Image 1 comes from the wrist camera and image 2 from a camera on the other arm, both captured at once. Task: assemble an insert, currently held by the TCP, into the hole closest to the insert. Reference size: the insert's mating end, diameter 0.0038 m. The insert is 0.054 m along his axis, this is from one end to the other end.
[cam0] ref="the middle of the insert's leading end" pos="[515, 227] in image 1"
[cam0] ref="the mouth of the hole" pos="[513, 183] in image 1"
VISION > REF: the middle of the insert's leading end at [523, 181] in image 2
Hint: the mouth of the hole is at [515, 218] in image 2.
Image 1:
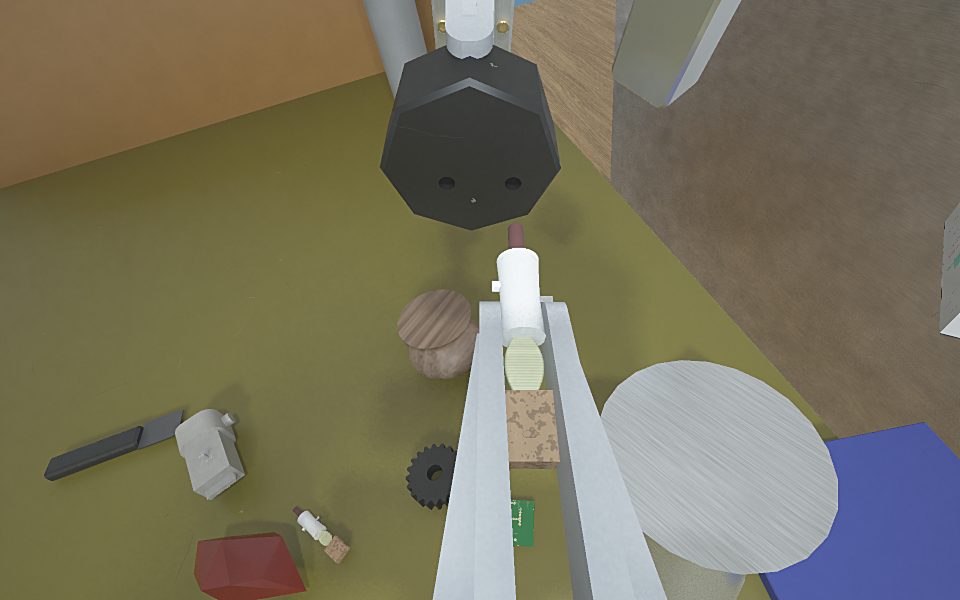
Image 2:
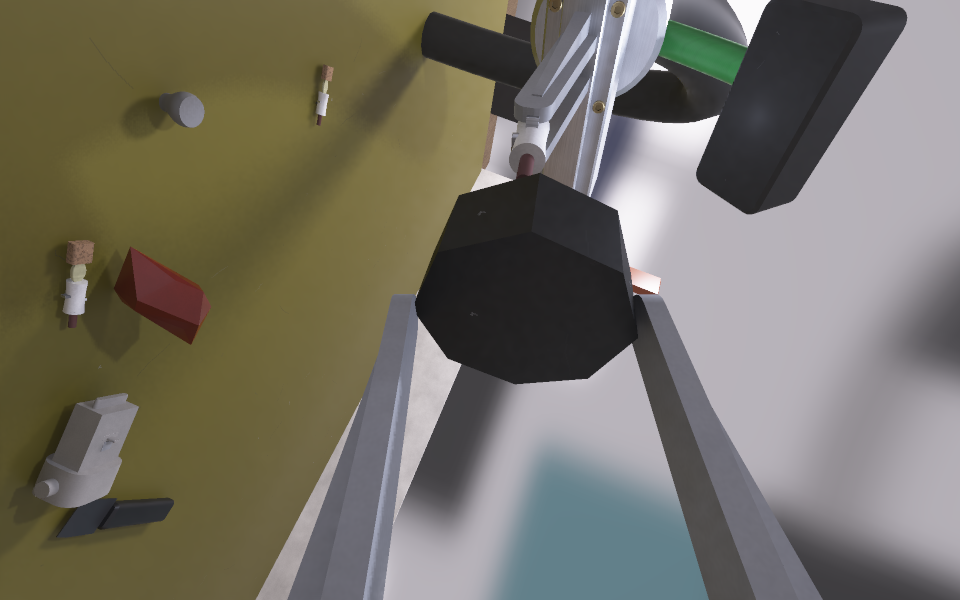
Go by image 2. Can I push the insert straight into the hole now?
Yes. It's lined up and straight, so push it straight in.
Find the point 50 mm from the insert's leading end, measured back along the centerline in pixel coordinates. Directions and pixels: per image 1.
[528, 439]
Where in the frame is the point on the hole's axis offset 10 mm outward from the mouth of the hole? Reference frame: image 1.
[514, 211]
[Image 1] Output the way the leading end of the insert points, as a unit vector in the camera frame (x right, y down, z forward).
[0.00, -0.83, 0.55]
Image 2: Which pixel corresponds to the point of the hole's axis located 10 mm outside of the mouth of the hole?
[520, 193]
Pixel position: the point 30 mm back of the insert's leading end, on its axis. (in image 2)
[533, 127]
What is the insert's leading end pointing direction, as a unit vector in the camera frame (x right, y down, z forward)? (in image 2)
[-0.17, 0.71, -0.68]
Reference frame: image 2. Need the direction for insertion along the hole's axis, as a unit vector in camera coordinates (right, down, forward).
[-0.17, 0.71, -0.68]
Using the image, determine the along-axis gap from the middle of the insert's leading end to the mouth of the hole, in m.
0.0158 m
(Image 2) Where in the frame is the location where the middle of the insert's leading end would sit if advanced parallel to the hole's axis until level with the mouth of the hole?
[515, 219]
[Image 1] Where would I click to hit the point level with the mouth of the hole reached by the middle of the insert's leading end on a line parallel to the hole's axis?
[512, 183]
